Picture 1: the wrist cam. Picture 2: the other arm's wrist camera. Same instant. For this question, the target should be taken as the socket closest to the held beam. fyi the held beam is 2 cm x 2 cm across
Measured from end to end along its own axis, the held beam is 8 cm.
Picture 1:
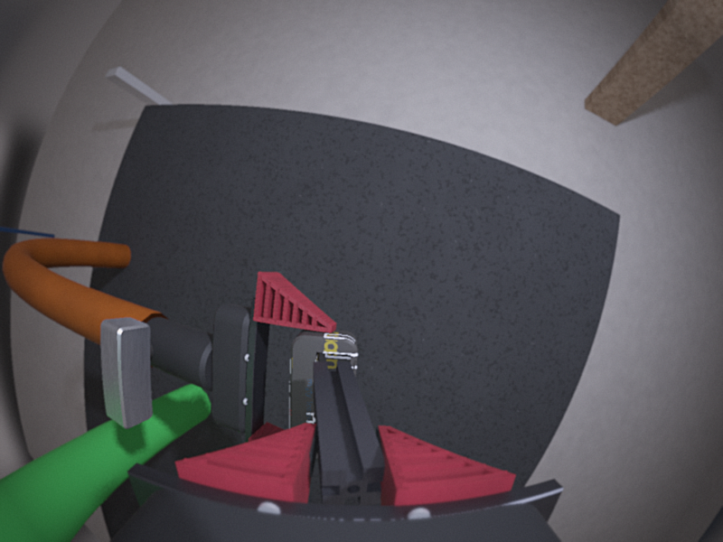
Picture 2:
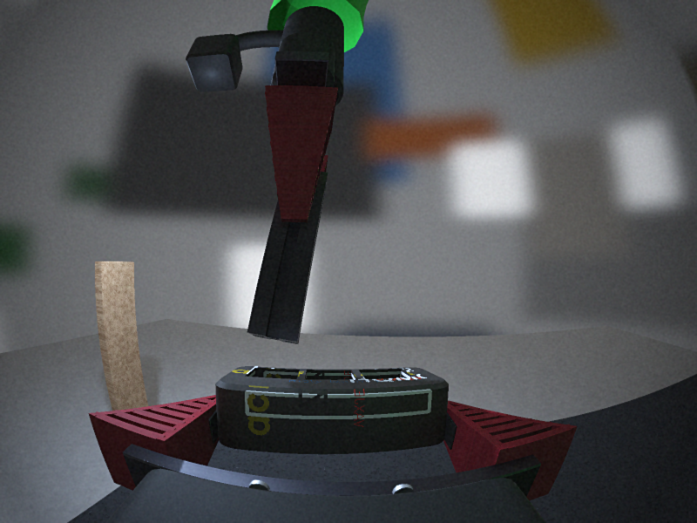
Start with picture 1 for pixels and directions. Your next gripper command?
Swing the held beam's rear end 10 degrees left and 6 degrees toward the camera, pivoting on its tip. Then guide it straight in.

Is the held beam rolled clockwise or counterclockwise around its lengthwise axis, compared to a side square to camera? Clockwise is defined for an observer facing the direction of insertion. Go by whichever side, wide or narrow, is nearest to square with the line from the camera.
Clockwise
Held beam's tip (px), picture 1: (331, 378)
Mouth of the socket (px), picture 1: (332, 369)
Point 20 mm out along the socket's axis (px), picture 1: (330, 381)
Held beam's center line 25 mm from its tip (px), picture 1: (335, 402)
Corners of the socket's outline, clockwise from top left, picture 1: (316, 351), (351, 354), (348, 386), (314, 384)
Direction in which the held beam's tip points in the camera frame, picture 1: [-0.15, -0.15, 0.98]
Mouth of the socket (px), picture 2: (274, 372)
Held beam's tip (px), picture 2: (274, 339)
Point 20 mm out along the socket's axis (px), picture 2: (274, 326)
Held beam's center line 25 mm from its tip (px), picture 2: (284, 282)
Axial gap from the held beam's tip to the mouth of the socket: 14.5 mm
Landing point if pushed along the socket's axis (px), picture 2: (274, 372)
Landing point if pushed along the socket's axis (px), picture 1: (333, 369)

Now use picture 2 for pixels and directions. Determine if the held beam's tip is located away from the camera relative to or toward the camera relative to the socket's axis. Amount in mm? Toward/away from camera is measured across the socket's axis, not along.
Away, 0.2 mm
